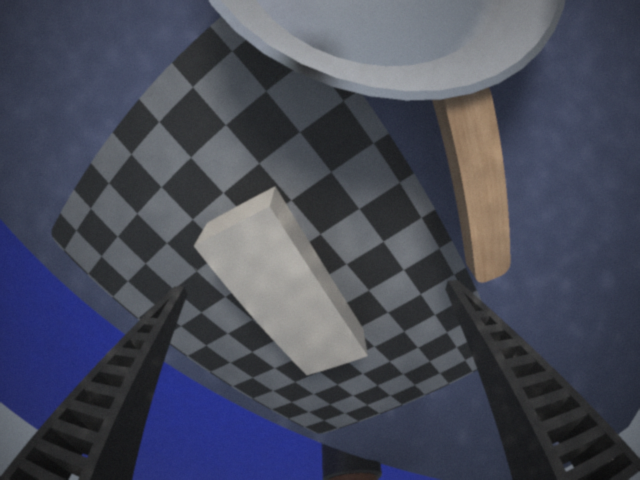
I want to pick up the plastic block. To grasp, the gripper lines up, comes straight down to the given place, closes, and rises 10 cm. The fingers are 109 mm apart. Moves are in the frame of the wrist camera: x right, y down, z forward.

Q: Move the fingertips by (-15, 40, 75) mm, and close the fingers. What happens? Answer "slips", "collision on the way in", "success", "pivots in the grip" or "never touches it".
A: success

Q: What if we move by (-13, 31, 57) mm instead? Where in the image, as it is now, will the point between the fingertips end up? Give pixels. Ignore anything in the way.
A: (296, 326)

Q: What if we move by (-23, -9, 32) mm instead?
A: (271, 262)

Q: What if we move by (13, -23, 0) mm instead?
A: (350, 231)

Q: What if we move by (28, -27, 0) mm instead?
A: (387, 222)

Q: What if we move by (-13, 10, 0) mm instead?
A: (284, 316)

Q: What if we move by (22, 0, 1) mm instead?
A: (372, 289)

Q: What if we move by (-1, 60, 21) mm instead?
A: (315, 399)

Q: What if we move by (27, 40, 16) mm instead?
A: (374, 367)
